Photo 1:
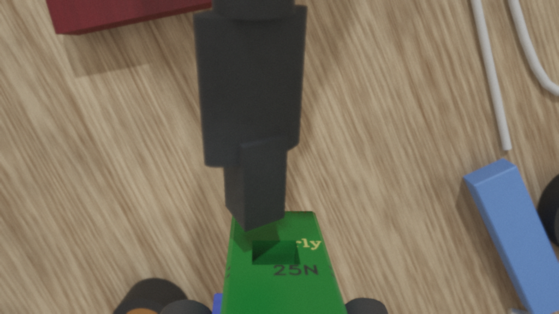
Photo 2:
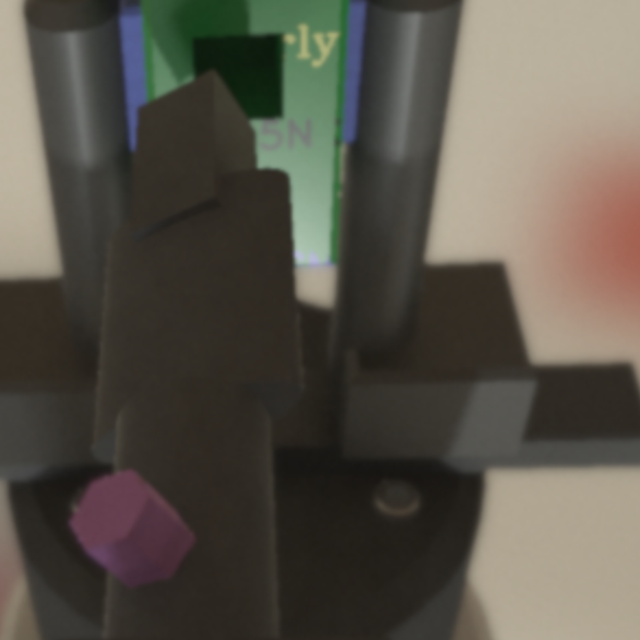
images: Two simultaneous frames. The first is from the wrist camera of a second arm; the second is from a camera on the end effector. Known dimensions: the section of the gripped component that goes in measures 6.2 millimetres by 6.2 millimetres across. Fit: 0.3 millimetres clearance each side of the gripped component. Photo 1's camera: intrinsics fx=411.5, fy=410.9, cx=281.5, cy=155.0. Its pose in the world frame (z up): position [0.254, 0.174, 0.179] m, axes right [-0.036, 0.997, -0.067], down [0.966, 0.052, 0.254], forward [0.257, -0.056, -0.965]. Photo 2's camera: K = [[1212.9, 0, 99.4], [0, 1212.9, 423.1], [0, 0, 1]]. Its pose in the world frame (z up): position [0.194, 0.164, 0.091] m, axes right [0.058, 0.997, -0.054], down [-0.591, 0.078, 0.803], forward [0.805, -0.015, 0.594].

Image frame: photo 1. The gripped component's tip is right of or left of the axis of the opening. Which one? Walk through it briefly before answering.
Leading end at (254, 213), opening at (275, 251)
Gap along the axis ≈ 6.3 mm
Pushed straight in, it lands at (253, 252)
Its miss has a component of 21.2 px left
Scale that way ≈ 6.83 px/mm
Offset = 21.2 / 6.83 = 3.1 mm
Answer: Left
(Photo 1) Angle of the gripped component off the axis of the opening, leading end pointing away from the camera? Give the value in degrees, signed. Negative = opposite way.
+13
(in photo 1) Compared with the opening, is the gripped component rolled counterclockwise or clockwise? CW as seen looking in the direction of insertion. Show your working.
Across its leading end, its midline runs from (234, 220) to (273, 206)
Matched to the opening, that would run from (232, 213) to (276, 212)
So it's rolled about 28° counterclockwise
Answer: Counterclockwise
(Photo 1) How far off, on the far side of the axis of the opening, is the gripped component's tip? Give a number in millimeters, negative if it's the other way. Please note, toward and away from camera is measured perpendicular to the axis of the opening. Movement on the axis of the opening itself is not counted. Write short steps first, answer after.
Photo 1: leading end at (254, 213), opening at (275, 251)
Photo 2: leading end at (197, 117), opening at (238, 79)
Let g be the gap along the axis, d the offset away from photo 1's camera, and s the offset to the right in photo 1
s ≈ -3.1 mm
In photo 1 it looks 5.3 mm out along the axis: 0.86 g + 0.51 d + 0.01 s = 5.3
In photo 2 it looks 2.3 mm out along the axis: 0.39 g - 0.92 d + 0.08 s = 2.3
Solving: g = 6.3 mm, d = -0.1 mm
Answer: -0.1
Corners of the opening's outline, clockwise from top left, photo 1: (252, 240), (296, 240), (300, 264), (251, 264)
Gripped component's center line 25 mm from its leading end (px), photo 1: (253, 35)
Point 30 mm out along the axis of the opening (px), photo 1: (281, 40)
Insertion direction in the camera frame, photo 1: [-0.03, 0.95, 0.30]
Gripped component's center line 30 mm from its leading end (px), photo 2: (193, 457)
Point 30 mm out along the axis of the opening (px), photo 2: (253, 297)
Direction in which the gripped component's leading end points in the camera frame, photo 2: [0.06, -0.79, 0.61]
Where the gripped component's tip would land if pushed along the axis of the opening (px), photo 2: (197, 81)
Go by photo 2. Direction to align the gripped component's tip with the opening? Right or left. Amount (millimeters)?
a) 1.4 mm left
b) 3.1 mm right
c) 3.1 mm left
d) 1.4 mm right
b
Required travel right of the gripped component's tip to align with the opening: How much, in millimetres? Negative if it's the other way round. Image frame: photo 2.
+3.1
